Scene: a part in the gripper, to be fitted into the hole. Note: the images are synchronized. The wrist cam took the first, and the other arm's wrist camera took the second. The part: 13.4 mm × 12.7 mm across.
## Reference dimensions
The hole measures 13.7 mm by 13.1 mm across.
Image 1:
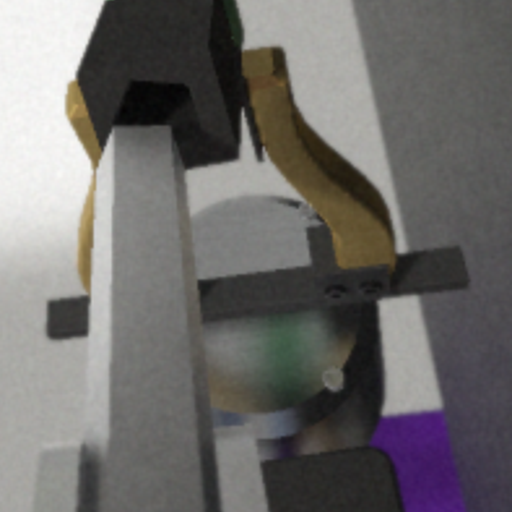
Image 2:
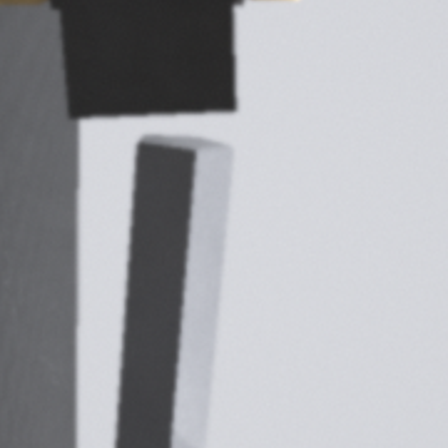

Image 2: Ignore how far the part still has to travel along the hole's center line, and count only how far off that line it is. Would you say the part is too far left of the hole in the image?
No
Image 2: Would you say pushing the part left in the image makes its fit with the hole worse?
No
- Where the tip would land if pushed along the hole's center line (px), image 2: (179, 106)
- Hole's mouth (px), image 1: (158, 117)
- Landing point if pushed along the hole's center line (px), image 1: (144, 140)
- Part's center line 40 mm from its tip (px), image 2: (158, 419)
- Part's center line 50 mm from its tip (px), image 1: (151, 456)
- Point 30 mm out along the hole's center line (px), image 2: (168, 310)
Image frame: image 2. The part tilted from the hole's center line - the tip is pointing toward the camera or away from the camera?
Away
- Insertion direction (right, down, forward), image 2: [-0.05, -0.96, -0.29]
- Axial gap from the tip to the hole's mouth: 4.7 mm
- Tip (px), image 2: (181, 141)
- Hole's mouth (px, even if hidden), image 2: (156, 103)
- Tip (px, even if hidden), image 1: (141, 156)
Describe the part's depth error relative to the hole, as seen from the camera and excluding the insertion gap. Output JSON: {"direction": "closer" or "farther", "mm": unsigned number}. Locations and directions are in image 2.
{"direction": "closer", "mm": 3.5}
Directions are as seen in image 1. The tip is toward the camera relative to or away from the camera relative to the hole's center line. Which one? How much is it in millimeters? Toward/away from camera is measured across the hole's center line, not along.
Away, 4.4 mm
